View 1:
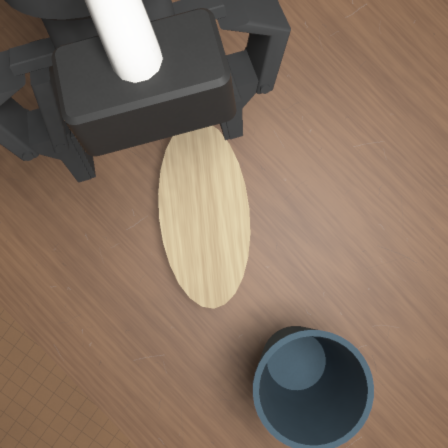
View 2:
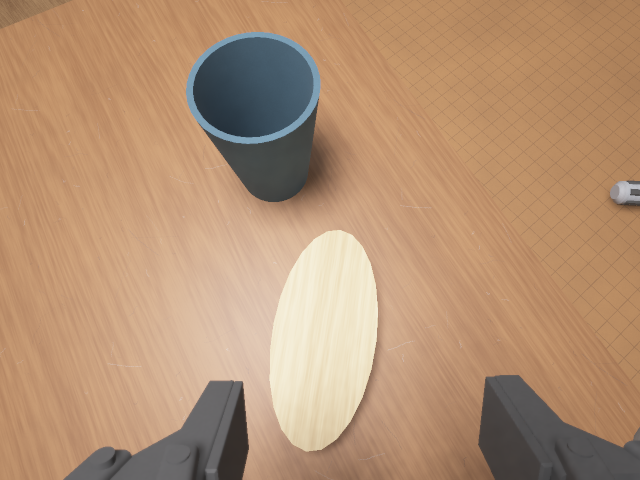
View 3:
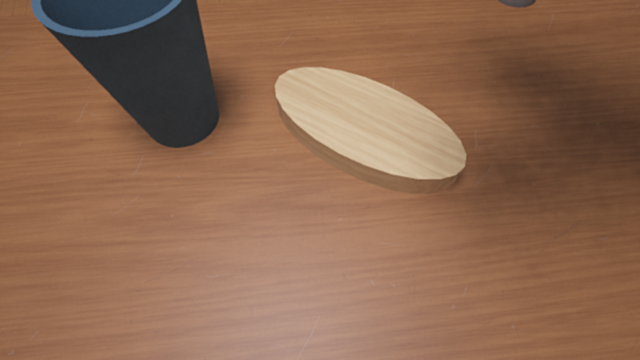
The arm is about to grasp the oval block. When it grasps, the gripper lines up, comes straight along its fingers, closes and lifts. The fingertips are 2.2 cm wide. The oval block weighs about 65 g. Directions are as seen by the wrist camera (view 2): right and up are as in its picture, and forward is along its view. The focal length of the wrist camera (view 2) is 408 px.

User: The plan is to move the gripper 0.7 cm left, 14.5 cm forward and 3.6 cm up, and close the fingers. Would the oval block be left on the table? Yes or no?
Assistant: No

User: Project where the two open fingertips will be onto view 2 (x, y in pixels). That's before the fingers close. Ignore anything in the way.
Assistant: (276, 259) and (378, 257)
